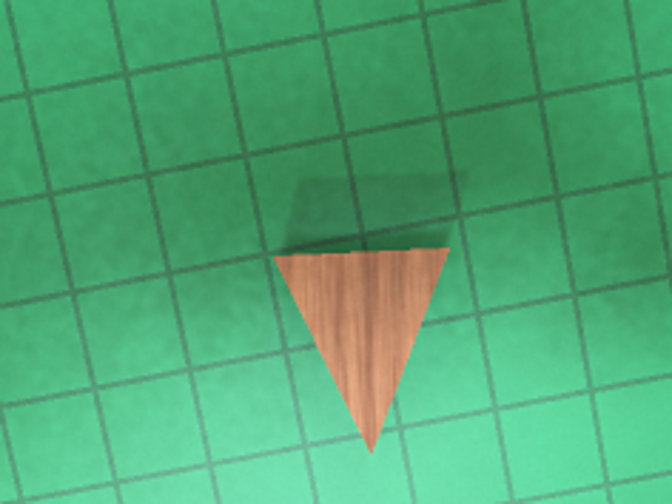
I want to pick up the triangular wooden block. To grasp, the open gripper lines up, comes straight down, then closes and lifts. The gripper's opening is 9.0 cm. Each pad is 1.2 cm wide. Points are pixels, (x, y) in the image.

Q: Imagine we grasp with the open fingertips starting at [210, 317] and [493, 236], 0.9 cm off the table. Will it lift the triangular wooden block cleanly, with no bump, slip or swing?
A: Yes.
